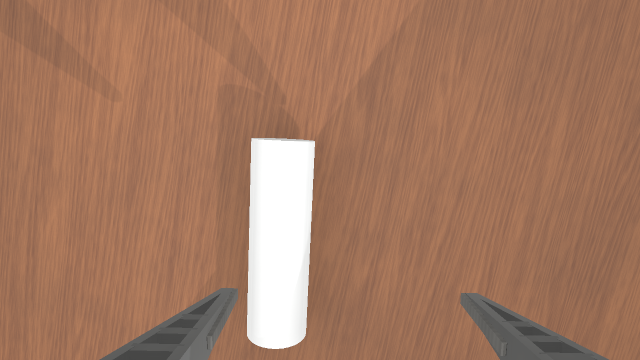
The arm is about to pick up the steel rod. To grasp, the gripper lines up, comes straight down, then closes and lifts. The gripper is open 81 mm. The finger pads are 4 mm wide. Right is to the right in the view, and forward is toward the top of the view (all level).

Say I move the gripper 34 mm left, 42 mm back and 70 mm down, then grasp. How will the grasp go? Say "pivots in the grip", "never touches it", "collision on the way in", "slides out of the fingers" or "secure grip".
pivots in the grip

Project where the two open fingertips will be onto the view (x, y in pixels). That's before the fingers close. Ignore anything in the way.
(209, 308) and (351, 311)

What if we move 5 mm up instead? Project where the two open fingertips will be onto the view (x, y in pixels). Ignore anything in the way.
(235, 299) and (464, 303)

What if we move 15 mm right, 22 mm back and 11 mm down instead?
(284, 332) and (485, 337)
